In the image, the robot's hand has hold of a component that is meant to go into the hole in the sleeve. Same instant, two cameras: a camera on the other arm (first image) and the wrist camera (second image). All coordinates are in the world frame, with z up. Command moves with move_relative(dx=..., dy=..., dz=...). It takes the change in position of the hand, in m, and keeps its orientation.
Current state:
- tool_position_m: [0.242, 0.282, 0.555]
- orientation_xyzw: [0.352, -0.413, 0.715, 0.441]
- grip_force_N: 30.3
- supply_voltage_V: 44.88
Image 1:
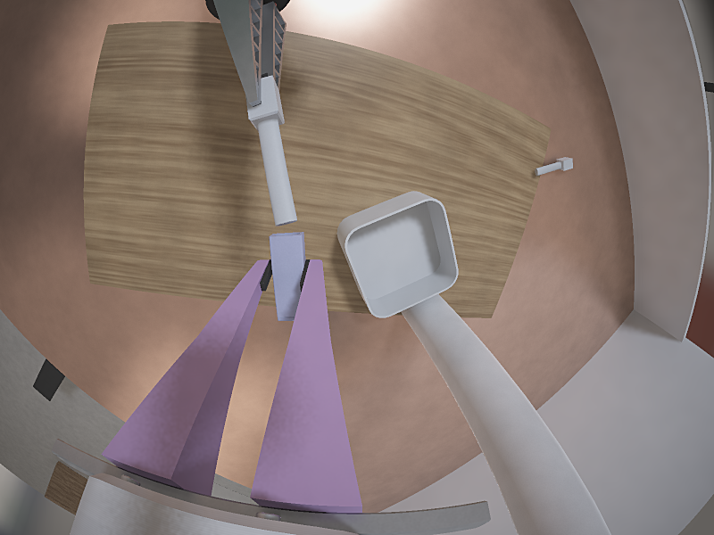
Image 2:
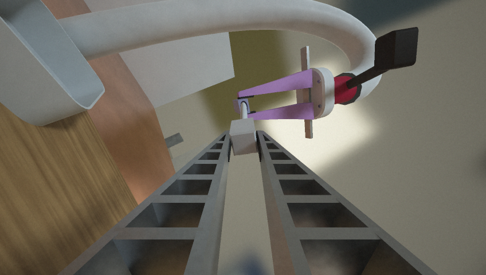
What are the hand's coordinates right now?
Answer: [0.242, 0.282, 0.555]
